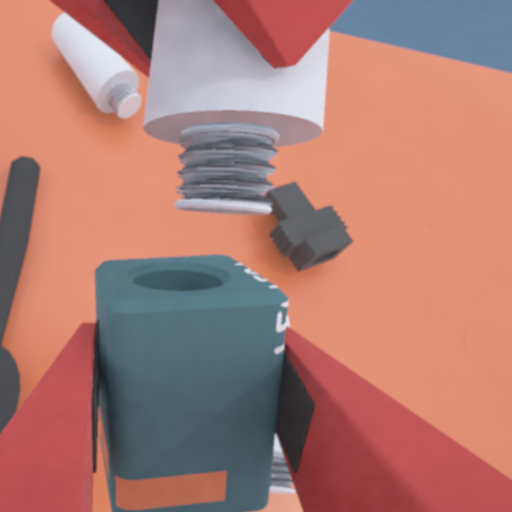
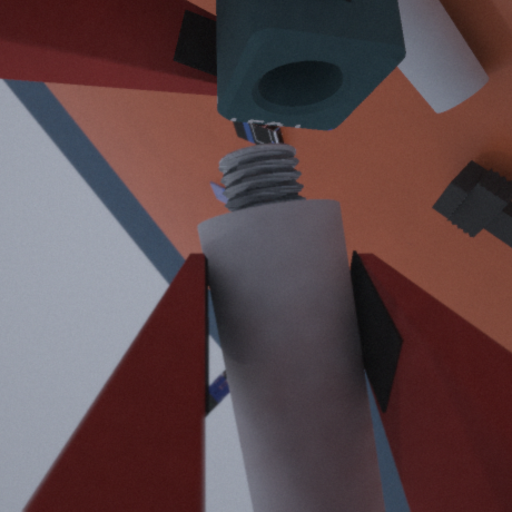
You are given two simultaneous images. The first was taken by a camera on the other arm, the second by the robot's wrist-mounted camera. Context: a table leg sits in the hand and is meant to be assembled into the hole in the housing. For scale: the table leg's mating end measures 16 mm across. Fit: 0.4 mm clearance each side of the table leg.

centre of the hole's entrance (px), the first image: [177, 275]
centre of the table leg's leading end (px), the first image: [221, 211]
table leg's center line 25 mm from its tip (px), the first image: [236, 50]
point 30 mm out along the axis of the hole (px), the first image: [181, 103]
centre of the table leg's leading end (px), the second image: [256, 155]
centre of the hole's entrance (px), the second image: [300, 90]
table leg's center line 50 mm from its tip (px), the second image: [302, 420]
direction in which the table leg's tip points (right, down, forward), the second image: [-0.14, -0.97, 0.18]
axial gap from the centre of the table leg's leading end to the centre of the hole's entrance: 13 mm
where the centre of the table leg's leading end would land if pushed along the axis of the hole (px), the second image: [254, 99]
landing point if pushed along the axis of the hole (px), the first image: [217, 286]

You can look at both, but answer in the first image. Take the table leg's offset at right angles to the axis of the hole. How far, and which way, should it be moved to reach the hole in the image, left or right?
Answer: 7 mm left

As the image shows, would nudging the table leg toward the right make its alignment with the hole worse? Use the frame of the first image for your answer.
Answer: Yes

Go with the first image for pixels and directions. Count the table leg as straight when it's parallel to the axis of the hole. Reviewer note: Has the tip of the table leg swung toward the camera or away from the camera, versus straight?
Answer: The tip has swung 11° toward the camera.

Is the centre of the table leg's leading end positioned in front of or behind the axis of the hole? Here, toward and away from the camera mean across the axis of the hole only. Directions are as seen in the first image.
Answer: in front

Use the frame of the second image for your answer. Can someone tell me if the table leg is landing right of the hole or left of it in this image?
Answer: It's landing left of it.

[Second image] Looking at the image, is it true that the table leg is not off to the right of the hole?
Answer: Yes
